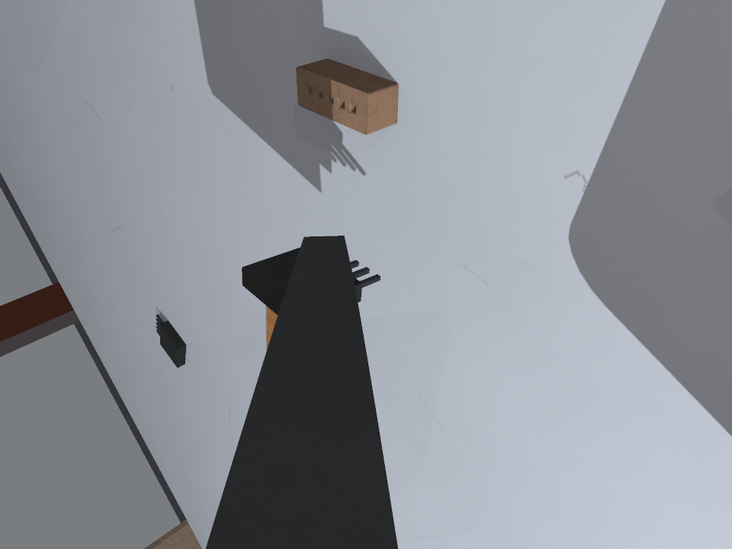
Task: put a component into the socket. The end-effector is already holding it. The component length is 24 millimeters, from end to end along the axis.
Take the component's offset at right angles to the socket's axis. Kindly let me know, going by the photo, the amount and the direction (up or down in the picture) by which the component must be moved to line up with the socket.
Up, 34.0 mm
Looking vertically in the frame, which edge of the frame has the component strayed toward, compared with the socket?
The bottom edge
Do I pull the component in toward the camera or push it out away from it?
Pull it in toward the camera, 4.7 mm.
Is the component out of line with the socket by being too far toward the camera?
No
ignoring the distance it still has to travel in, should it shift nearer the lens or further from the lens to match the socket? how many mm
nearer the lens, 4.7 mm
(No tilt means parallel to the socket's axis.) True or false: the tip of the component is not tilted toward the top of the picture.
True
